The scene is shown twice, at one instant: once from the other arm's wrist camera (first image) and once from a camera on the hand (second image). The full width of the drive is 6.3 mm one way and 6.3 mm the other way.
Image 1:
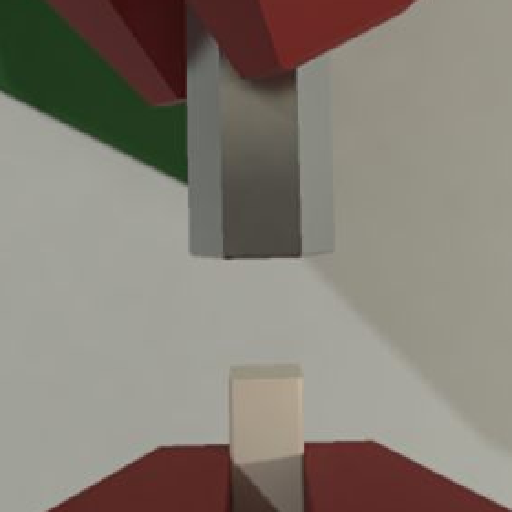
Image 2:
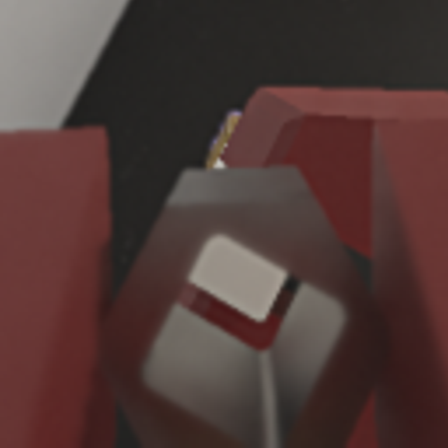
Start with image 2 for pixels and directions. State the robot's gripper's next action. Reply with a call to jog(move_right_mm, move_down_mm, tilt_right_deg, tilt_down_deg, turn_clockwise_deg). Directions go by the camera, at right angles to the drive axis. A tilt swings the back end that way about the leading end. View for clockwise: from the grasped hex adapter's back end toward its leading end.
jog(0.0, 0.0, 0, 0, 0)
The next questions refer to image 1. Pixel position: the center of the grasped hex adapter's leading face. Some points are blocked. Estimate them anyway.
(262, 254)
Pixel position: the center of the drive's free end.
(265, 371)
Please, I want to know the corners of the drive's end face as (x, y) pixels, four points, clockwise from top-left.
(230, 365), (298, 363), (302, 377), (228, 379)
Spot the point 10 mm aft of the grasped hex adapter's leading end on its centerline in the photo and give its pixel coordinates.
(259, 144)
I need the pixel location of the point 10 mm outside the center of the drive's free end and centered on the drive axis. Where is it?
(262, 258)
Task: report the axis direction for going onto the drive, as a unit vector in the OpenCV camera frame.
[0.02, 1.00, -0.05]
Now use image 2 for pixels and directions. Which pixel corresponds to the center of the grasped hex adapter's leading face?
(242, 270)
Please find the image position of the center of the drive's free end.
(243, 251)
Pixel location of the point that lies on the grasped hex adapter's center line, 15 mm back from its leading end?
(243, 308)
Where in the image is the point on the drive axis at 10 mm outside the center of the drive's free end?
(243, 270)
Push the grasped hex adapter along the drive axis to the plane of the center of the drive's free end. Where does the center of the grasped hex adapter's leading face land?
(242, 251)
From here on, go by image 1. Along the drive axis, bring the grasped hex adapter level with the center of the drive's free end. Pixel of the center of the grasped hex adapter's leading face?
(265, 371)
